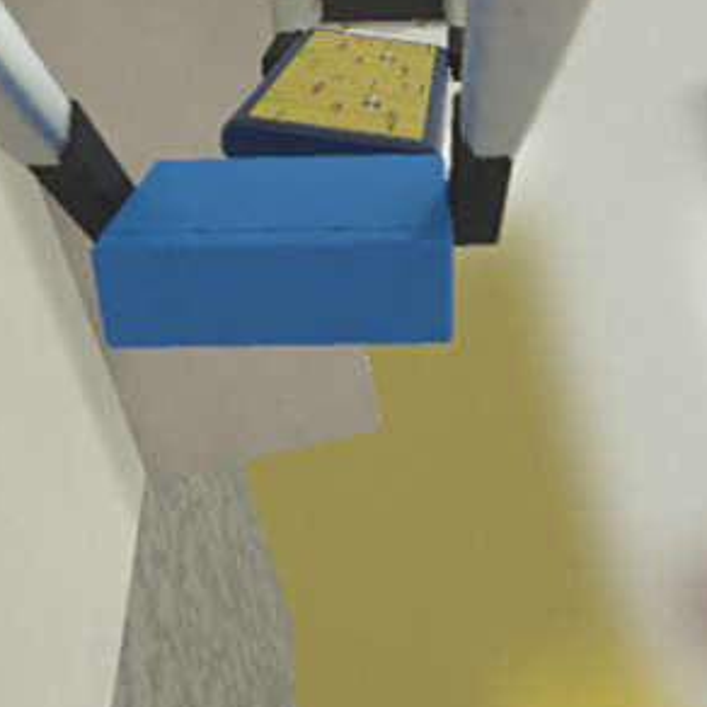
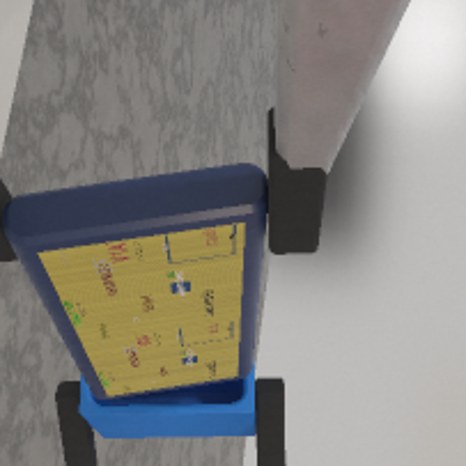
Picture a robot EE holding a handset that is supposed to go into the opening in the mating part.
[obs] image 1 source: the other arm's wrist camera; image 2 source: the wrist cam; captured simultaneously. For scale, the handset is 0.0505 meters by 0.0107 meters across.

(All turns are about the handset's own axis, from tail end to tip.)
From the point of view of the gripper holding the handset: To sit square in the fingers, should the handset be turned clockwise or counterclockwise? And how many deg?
8.6 degrees clockwise

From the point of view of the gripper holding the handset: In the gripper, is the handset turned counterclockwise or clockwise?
counterclockwise

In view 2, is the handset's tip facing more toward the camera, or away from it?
away

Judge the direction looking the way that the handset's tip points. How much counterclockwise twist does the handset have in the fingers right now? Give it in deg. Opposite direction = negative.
8.6

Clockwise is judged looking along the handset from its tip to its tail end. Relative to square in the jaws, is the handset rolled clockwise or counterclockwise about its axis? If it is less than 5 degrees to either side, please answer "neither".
clockwise
